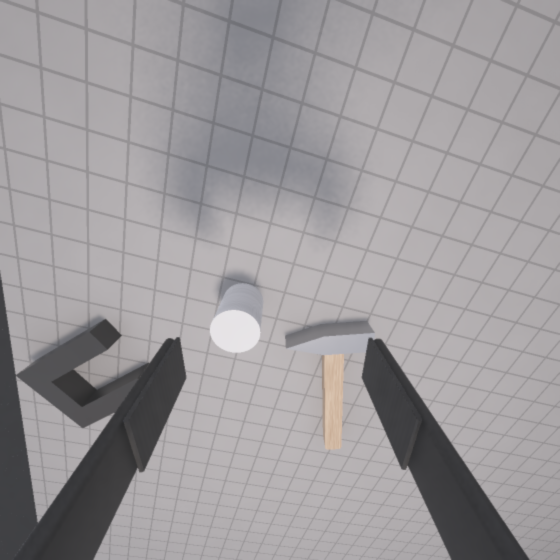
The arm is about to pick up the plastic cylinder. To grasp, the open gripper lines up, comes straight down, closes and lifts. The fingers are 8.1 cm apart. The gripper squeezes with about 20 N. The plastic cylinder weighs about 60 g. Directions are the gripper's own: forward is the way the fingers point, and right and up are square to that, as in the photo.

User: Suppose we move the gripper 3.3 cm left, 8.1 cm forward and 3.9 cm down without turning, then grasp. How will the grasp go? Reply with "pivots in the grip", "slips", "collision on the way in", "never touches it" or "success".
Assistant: success

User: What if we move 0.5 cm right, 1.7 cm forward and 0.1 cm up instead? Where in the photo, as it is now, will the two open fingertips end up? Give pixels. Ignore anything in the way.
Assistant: (204, 335) and (362, 335)

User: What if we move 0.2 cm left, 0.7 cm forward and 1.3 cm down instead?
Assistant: (188, 369) and (352, 369)
